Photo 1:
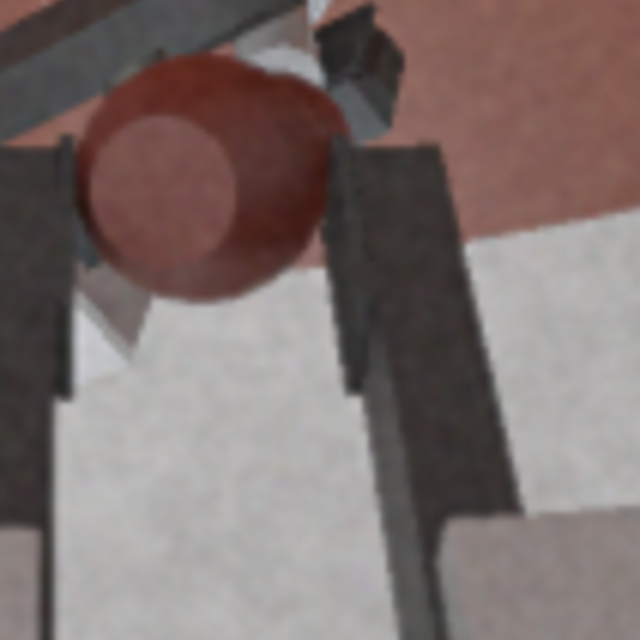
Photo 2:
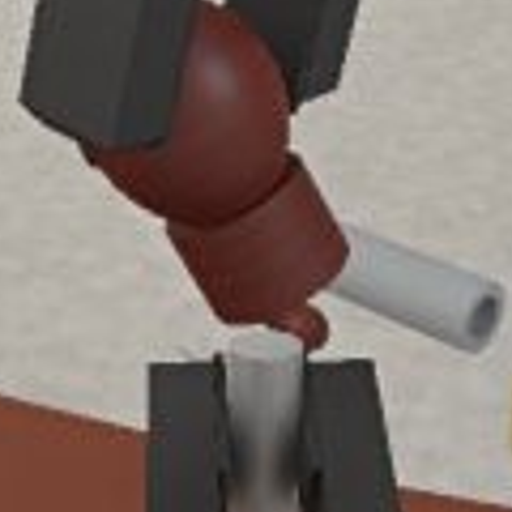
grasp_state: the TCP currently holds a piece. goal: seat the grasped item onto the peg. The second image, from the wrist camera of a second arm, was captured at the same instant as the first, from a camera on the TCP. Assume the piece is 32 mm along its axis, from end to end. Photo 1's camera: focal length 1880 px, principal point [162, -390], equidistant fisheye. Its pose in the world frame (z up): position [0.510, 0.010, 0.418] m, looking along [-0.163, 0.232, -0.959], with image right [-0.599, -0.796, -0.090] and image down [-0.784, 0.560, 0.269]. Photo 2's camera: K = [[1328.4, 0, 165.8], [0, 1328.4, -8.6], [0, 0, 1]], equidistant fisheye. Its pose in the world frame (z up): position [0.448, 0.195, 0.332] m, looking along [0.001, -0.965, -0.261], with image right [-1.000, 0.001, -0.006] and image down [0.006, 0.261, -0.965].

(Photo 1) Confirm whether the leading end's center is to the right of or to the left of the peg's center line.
left
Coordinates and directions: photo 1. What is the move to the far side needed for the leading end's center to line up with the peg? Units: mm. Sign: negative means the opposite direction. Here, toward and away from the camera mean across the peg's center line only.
-2.8
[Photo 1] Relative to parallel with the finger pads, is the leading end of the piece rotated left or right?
right
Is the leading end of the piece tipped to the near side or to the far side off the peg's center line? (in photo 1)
far side
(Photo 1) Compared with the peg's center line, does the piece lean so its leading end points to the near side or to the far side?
far side
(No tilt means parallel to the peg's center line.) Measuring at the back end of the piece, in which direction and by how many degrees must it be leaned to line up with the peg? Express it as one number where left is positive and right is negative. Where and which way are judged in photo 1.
-15°
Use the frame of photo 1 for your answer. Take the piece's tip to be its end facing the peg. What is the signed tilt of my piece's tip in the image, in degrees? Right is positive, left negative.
15°
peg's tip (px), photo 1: [281, 85]
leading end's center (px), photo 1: [271, 154]
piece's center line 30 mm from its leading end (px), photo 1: [172, 188]
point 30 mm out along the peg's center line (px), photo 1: [307, 242]
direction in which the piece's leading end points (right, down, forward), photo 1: [0.31, 0.18, 0.93]
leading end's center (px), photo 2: [283, 281]
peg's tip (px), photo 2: [264, 344]
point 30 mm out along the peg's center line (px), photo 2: [270, 77]
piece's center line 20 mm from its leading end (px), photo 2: [191, 124]
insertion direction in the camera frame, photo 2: [0.00, 0.99, 0.14]
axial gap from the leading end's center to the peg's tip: 8.5 mm
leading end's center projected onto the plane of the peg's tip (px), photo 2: [281, 355]
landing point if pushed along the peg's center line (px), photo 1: [265, 113]
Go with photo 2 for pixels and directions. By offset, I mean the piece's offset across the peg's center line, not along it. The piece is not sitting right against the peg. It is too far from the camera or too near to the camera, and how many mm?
Too near to the camera, by 2.9 mm.
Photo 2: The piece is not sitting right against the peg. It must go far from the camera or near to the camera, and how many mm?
Far from the camera, by 2.9 mm.
